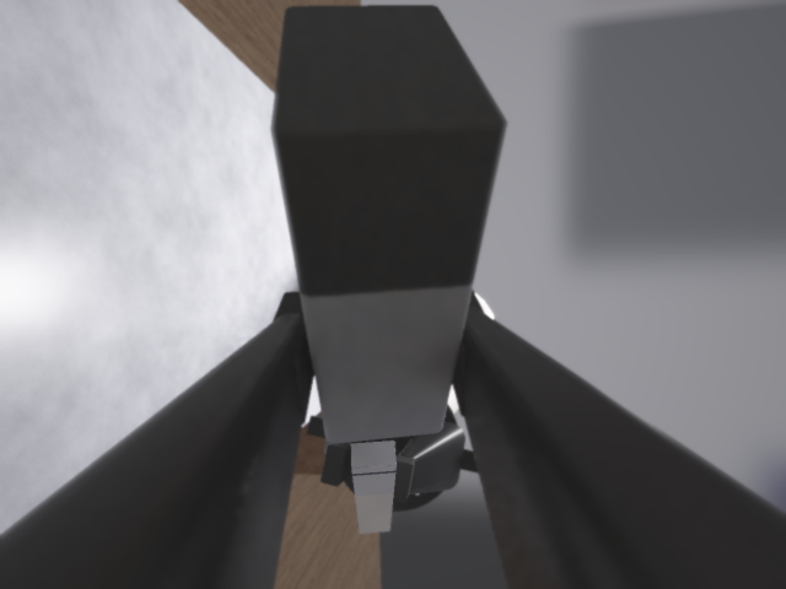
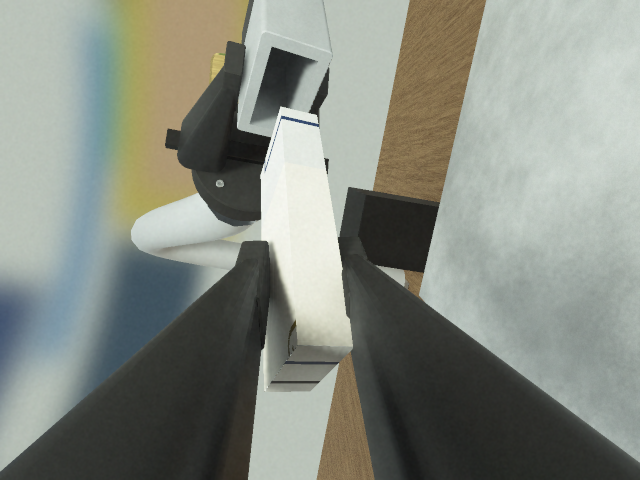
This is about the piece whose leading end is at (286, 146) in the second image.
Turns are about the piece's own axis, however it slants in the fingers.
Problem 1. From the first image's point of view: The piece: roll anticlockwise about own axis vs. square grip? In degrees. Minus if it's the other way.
18

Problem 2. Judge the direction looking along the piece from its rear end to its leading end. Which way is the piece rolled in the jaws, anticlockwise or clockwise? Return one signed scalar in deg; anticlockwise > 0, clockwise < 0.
-18

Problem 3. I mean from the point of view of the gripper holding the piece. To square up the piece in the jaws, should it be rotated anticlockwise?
Yes

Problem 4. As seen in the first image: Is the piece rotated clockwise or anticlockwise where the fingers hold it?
Anticlockwise
